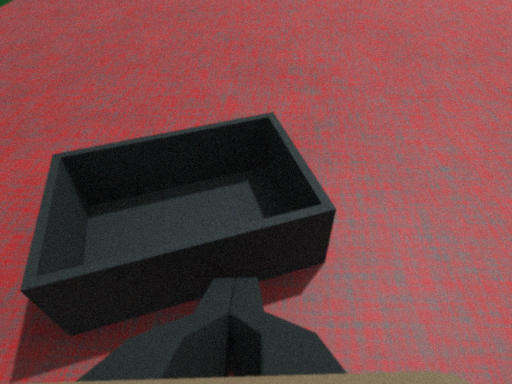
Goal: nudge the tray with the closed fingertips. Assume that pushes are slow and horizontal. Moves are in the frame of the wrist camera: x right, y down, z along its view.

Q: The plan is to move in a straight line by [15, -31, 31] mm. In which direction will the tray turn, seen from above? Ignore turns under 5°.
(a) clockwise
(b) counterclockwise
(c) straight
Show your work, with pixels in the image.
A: The push goes from [236, 301] to [272, 212].
In the image, it goes mostly up.
The center of mass is at [188, 214]. Projected to the push's height, it's at [187, 210].
The push's line passes right of the center of mass.
Pushing up, right of the center of mass, turns it counterclockwise.
Answer: b

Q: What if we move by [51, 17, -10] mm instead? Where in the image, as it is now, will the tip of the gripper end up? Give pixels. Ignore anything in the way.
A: [384, 360]

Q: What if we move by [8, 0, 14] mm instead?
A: [257, 290]
